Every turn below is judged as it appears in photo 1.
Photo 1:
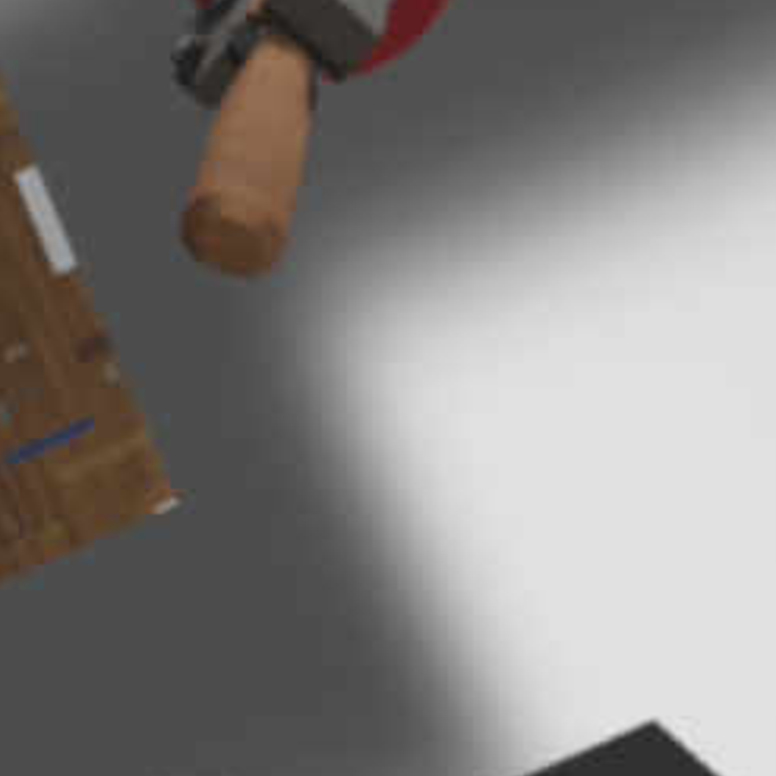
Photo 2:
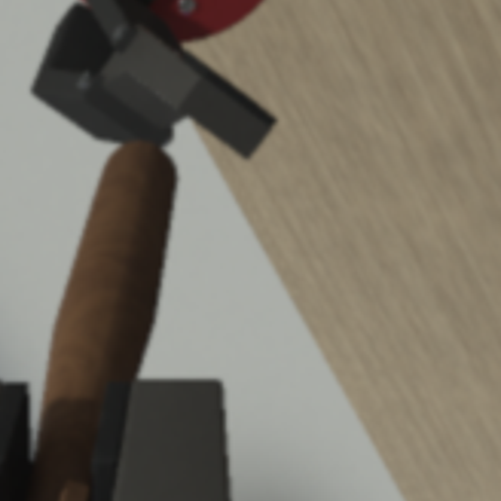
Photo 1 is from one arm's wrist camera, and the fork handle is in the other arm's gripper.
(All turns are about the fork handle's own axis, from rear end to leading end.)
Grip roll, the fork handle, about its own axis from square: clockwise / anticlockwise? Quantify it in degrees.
anticlockwise, 20°

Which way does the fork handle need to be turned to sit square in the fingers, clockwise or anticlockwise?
clockwise
